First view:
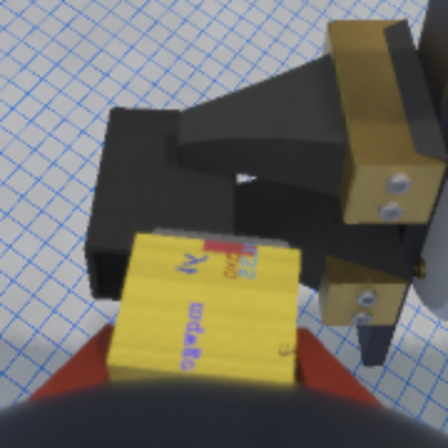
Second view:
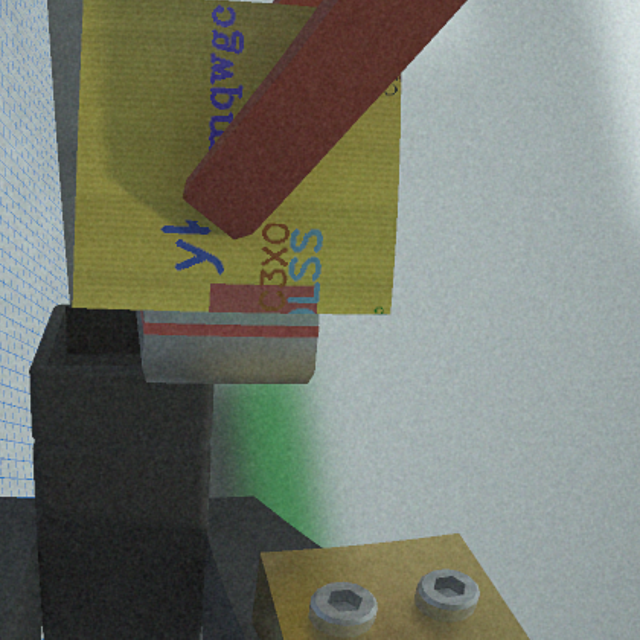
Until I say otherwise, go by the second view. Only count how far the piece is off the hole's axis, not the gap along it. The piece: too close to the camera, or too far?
Too close
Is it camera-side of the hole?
Yes.
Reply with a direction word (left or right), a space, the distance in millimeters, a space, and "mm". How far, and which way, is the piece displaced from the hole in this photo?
right 10.1 mm
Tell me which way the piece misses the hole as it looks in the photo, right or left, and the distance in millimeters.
Right, 10.1 millimeters
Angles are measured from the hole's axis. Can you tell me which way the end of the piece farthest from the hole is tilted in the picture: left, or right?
Right
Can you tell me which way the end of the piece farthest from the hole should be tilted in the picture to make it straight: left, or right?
Left
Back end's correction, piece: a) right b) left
b
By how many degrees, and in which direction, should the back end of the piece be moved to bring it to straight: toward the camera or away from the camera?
3.9°, toward the camera
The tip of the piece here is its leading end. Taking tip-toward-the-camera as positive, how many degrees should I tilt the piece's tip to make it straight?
-3.9 degrees
